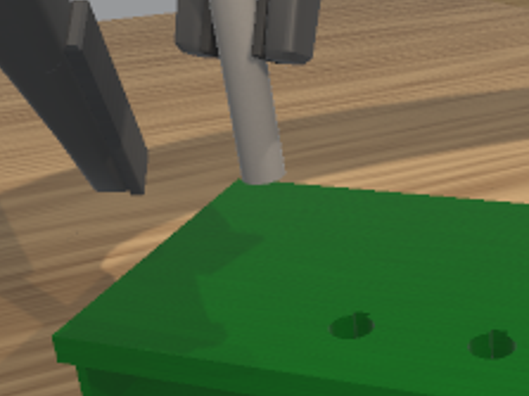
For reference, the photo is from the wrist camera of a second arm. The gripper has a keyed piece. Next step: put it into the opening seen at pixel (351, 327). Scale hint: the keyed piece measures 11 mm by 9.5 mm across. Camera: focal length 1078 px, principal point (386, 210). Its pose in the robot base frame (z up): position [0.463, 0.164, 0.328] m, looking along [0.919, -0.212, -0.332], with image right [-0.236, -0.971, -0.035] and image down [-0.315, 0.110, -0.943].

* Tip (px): (263, 175)
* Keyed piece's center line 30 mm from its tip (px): (240, 42)
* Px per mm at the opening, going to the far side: 2.2
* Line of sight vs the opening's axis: 59°
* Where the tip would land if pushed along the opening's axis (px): (284, 337)
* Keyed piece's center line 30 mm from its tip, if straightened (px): (246, 41)

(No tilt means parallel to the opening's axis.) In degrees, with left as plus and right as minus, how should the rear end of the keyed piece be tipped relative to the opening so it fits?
-2°

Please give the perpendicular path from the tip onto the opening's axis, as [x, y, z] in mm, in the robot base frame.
[-1.0, -15.7, 0.8]

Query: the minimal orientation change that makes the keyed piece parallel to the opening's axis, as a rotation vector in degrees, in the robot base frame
[2, -1, 0]

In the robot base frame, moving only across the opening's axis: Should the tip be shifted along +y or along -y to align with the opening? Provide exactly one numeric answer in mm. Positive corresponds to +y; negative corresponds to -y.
-15.7
